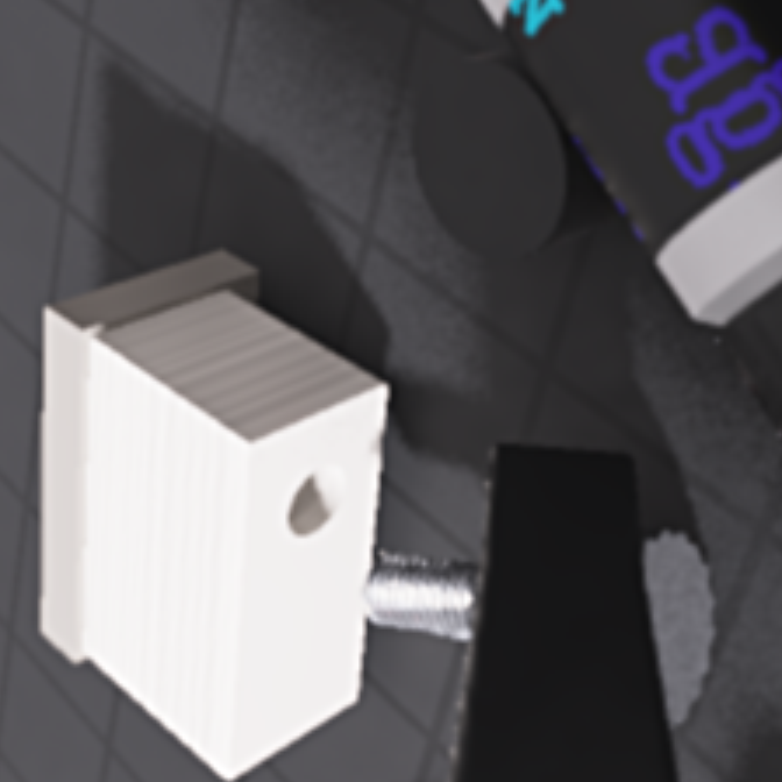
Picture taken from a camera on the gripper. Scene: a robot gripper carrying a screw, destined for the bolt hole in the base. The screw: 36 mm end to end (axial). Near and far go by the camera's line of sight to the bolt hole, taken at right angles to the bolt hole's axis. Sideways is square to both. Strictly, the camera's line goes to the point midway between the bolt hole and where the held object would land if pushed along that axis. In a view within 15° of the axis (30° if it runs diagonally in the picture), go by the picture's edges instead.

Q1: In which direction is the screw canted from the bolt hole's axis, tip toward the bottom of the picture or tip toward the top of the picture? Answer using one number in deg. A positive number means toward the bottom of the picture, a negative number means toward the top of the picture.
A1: +19

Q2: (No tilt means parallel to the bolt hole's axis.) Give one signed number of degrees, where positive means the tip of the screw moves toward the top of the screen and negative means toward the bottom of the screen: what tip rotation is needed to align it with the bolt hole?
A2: 19

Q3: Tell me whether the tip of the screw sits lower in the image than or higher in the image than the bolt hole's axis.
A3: Lower

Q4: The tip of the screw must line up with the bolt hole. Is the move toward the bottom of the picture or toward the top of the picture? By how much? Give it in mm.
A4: Up, 4 mm

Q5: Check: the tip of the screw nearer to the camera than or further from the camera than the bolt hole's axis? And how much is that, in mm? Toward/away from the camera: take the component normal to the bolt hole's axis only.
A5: Further, 4 mm

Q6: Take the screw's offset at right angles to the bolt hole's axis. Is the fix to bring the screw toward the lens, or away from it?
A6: Toward the lens, 4 mm.

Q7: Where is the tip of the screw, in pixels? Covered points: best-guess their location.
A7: [383, 587]

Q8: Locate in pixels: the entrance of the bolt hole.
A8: [316, 501]

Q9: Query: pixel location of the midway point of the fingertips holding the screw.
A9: [553, 565]

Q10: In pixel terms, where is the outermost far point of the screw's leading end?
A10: [402, 598]

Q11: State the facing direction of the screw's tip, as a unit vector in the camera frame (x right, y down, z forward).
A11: [-0.79, 0.07, 0.60]

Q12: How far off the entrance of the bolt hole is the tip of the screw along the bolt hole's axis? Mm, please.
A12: 11 mm

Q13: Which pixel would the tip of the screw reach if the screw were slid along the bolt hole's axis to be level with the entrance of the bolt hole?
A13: [314, 538]

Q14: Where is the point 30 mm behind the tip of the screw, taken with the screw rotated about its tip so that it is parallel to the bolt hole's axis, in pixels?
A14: [591, 734]
